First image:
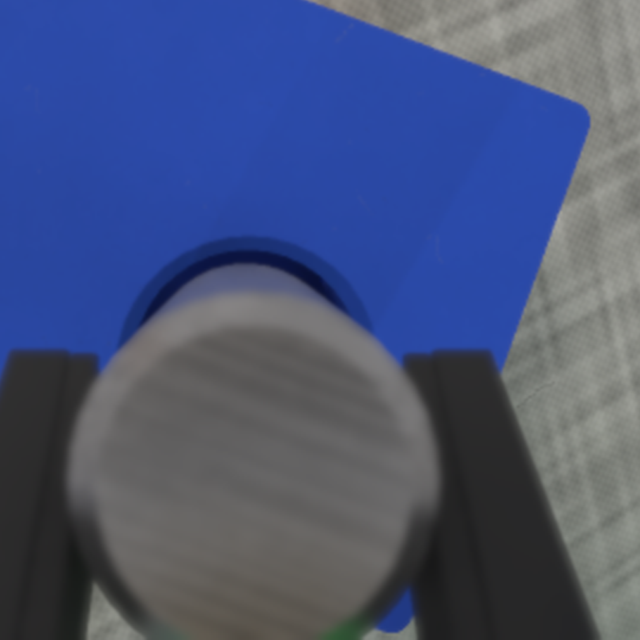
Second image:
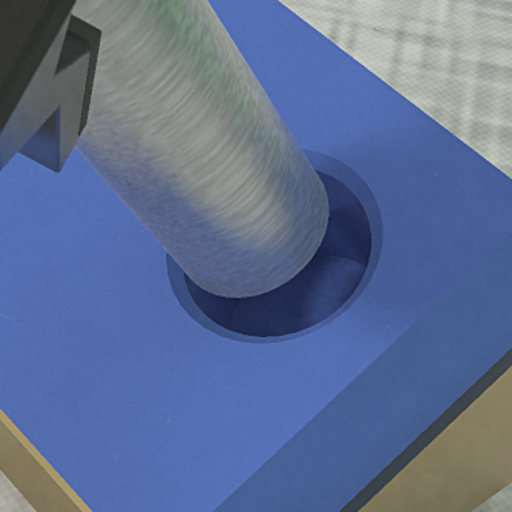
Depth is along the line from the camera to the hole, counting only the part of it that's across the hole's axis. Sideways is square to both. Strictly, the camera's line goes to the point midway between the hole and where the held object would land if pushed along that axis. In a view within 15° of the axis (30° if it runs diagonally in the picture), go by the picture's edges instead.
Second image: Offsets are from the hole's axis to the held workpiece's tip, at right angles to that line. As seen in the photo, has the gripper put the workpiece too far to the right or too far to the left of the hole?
It has put it too far to the left.

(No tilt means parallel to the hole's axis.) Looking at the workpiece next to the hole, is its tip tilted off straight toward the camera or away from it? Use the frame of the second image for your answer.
Its tip is tilted off toward the camera.

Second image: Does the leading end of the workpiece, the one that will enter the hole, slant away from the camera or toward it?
toward

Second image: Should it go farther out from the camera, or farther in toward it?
Farther in toward the camera, 0.8 mm.

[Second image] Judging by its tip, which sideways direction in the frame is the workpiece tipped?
Right
